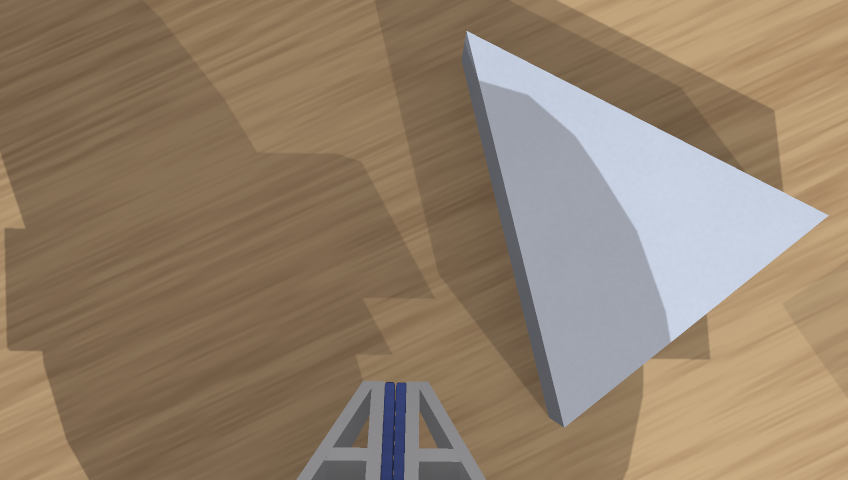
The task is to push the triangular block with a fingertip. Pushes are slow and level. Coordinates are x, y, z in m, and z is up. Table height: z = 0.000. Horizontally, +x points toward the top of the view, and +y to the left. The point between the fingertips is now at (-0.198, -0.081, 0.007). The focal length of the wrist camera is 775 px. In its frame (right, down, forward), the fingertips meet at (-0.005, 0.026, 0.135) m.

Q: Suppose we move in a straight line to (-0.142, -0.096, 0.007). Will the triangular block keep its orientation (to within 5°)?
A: No.

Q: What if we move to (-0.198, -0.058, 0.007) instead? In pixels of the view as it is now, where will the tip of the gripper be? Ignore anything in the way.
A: (265, 391)

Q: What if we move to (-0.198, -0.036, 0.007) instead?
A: (138, 391)
